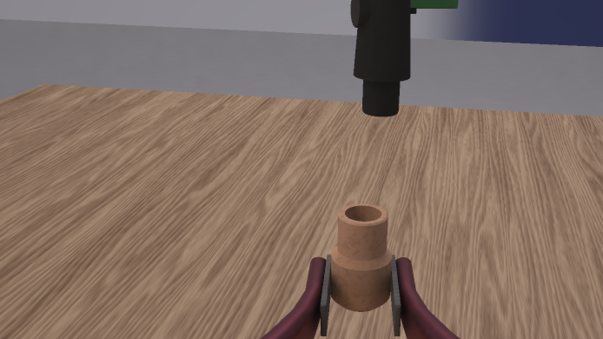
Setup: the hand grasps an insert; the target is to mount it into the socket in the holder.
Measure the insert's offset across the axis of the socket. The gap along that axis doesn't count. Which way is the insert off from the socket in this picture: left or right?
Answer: right
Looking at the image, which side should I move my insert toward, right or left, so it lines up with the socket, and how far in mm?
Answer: Left, 3.0 mm
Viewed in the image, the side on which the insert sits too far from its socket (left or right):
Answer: Right
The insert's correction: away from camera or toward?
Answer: Toward the camera.
